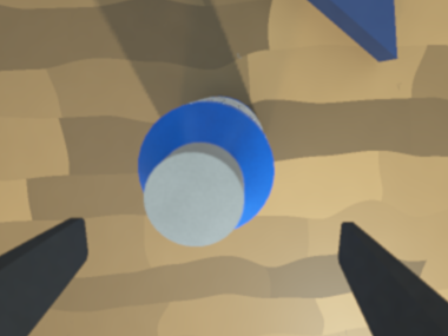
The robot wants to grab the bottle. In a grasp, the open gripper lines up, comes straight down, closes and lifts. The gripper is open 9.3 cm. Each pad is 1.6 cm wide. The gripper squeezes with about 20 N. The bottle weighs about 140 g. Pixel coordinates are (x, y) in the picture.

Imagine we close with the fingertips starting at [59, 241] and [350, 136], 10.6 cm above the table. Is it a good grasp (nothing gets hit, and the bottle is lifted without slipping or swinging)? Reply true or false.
true
